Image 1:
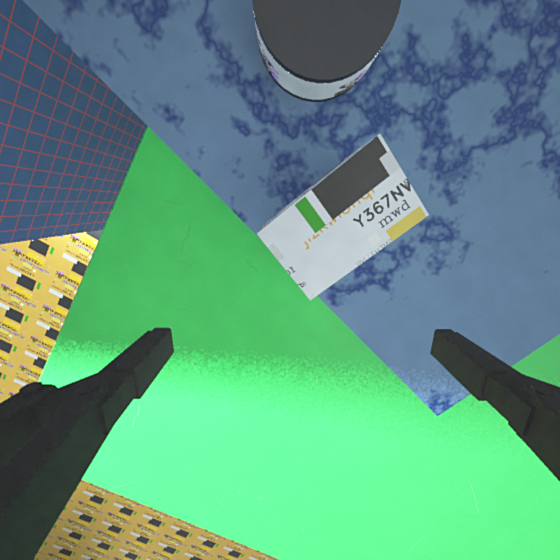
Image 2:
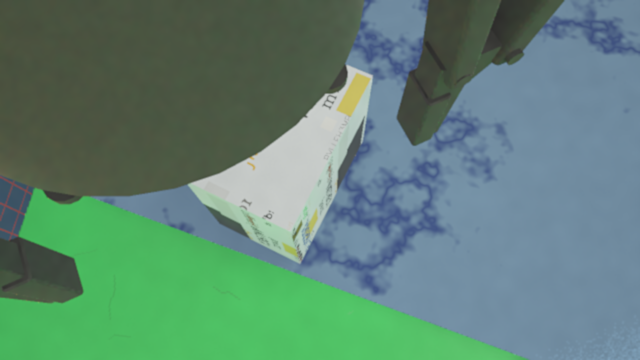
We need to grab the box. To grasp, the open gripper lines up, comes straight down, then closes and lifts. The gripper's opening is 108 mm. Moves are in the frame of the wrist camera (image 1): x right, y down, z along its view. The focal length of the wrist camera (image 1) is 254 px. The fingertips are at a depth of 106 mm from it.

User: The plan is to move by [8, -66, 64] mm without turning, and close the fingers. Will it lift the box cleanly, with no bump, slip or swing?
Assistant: No.

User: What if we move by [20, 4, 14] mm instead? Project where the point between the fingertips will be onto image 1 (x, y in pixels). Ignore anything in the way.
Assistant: [343, 343]

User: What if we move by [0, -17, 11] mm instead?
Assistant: [300, 298]

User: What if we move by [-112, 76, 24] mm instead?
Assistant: [79, 477]

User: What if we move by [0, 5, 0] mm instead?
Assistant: [302, 352]
